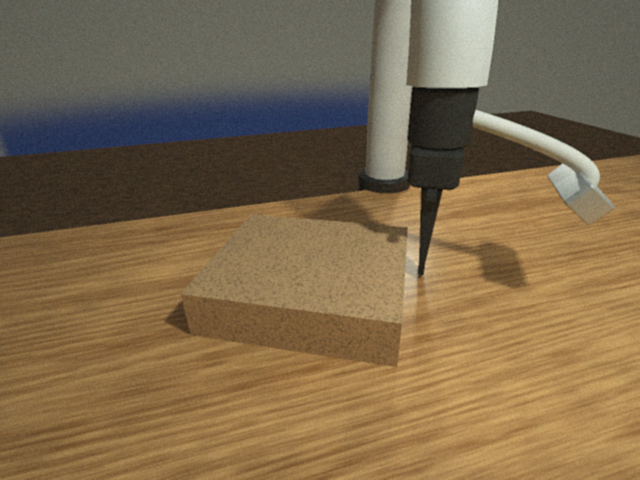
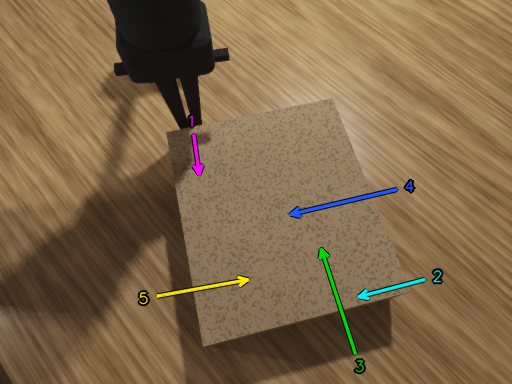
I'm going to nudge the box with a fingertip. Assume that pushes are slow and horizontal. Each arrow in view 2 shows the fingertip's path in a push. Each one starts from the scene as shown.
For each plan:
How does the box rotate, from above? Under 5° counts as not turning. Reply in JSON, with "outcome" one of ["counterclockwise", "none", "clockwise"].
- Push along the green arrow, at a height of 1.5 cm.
{"outcome": "counterclockwise"}
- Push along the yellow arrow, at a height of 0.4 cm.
{"outcome": "counterclockwise"}
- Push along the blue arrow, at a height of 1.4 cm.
{"outcome": "none"}
